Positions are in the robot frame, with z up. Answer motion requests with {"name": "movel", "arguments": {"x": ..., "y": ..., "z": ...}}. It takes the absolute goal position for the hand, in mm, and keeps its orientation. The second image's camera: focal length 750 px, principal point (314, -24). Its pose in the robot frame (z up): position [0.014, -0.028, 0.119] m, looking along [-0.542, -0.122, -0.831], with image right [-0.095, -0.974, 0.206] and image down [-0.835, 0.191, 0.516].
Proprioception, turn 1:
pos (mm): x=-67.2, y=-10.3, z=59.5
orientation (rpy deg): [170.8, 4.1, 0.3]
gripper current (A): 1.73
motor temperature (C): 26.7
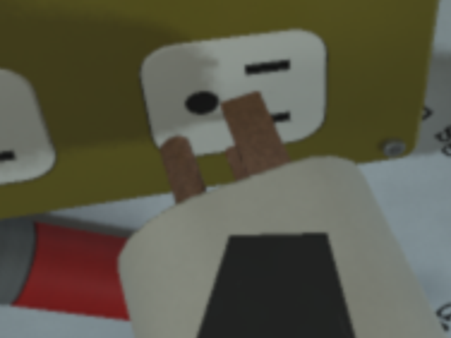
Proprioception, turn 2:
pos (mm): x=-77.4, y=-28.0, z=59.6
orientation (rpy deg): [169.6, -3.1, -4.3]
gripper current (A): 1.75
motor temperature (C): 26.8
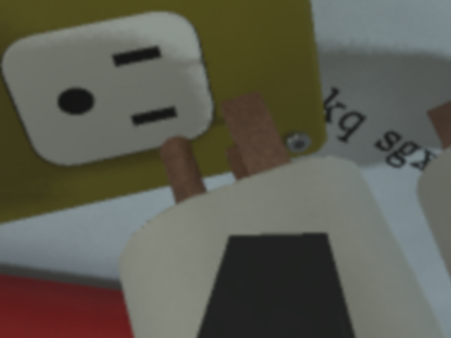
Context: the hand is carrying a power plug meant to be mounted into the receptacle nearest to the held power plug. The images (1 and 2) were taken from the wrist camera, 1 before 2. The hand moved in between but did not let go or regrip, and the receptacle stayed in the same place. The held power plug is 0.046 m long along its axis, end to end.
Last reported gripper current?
1.75 A

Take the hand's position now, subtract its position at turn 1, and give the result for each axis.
x=-10.2, y=-17.7, z=0.1
